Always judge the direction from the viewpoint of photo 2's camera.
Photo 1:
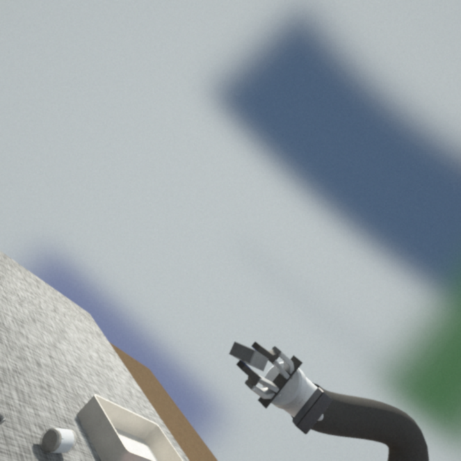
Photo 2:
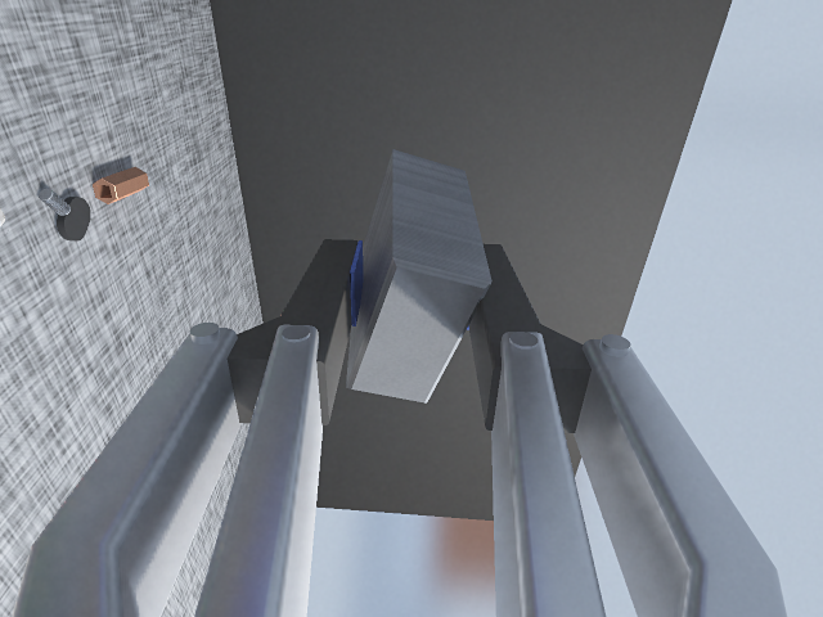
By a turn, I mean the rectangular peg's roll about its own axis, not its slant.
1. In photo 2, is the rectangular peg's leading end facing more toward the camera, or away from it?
Away

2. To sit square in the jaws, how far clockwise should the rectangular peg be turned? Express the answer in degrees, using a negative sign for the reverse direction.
-16.6

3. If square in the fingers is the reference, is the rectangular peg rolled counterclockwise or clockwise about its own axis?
Clockwise
